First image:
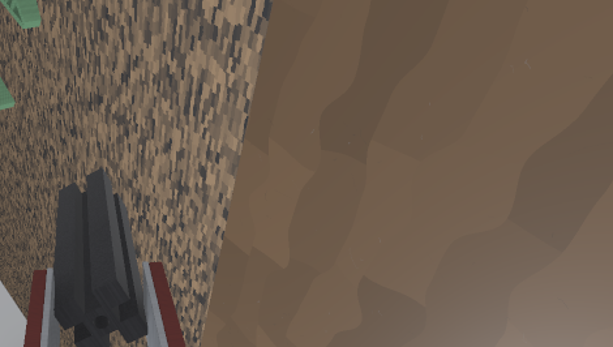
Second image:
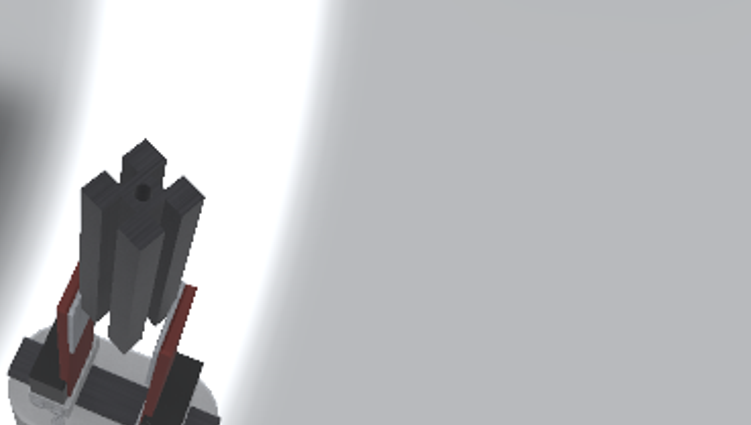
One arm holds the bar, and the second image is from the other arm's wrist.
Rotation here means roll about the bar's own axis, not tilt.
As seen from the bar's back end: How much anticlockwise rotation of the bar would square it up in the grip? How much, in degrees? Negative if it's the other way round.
-26
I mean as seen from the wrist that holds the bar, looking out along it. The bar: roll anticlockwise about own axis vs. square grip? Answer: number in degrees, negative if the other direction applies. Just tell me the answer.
26
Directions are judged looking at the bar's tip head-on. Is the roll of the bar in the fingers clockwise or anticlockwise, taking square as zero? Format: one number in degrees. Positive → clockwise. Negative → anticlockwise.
26
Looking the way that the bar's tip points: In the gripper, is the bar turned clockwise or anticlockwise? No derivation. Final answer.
anticlockwise
